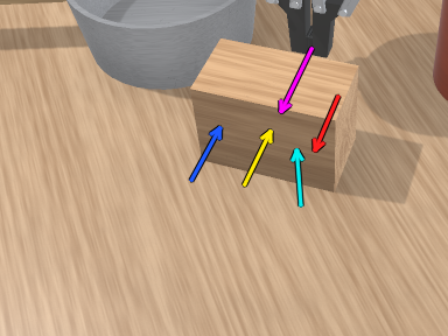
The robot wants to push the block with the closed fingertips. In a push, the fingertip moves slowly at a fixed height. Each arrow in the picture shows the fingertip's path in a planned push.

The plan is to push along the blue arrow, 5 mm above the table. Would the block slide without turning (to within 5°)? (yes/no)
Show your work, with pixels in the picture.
The push goes from (191, 180) to (219, 128).
In the picture, it goes mostly up.
The center of mass is at (277, 114). Projected to the push's height, it's at (278, 143).
The push's line passes left of the center of mass.
Pushing up, left of the center of mass, turns it clockwise.
Answer: no
